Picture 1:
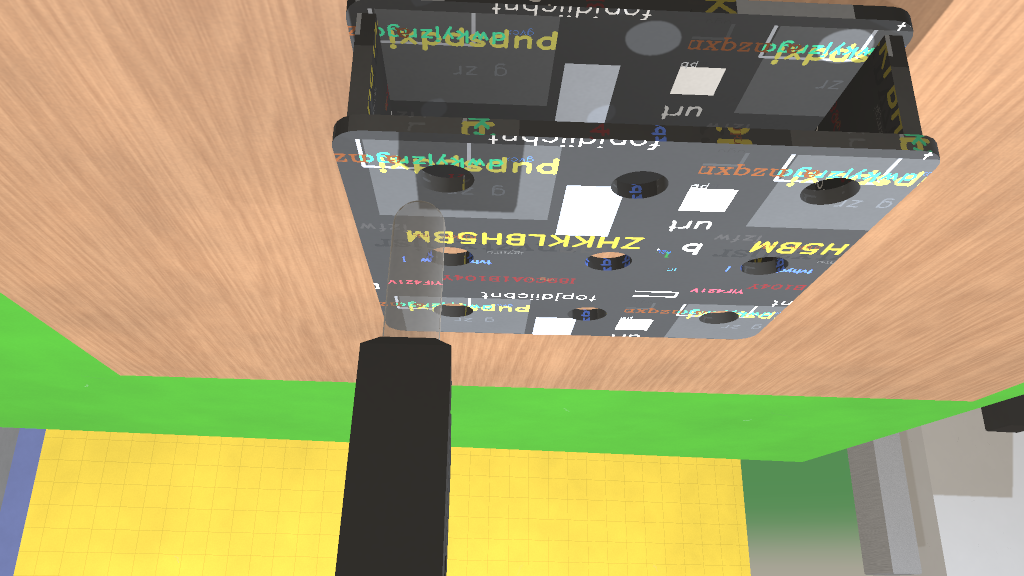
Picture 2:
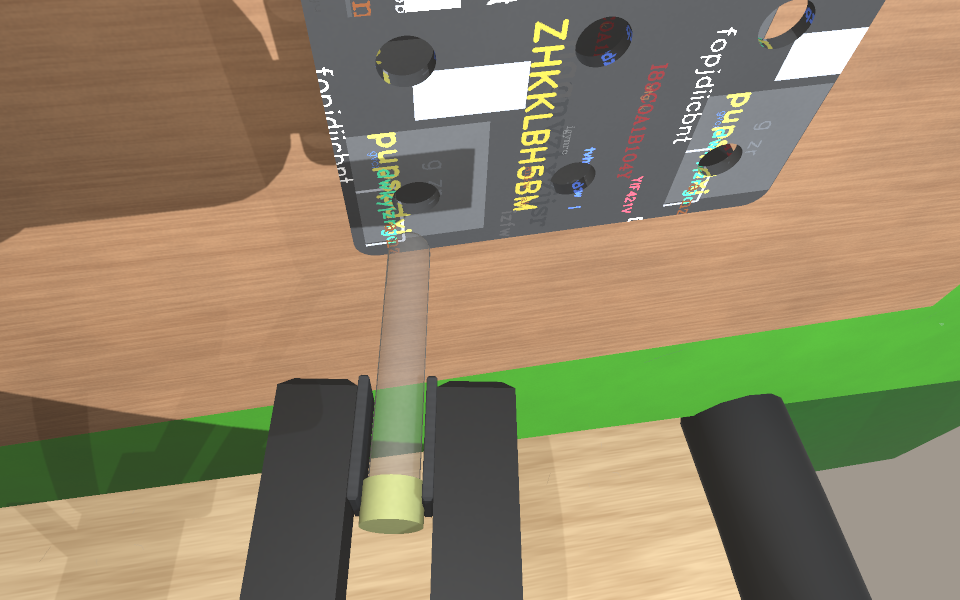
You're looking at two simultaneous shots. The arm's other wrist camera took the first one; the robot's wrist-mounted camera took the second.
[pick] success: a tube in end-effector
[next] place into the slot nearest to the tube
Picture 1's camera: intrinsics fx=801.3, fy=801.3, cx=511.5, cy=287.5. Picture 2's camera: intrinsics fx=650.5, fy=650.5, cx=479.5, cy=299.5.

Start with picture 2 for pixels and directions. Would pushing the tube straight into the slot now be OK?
Not yet. Tilt the tube's tail end 11° right, pivoting on its tip. Shift the tube 2.4 mm right and 3.4 mm to the near side. Then guide it straight in.
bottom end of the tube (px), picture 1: (420, 206)
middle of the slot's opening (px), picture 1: (445, 178)
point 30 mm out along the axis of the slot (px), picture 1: (437, 358)
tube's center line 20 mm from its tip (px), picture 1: (412, 318)
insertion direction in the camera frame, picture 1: [0.01, -0.93, 0.36]
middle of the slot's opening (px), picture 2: (416, 198)
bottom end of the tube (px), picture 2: (410, 236)
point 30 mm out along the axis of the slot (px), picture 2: (441, 332)
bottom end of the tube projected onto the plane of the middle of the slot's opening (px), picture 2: (405, 211)
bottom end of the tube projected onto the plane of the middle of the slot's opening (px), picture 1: (422, 171)
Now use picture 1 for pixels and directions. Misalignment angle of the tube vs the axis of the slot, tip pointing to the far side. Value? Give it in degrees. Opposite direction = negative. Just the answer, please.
11
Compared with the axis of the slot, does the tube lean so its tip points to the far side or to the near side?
far side
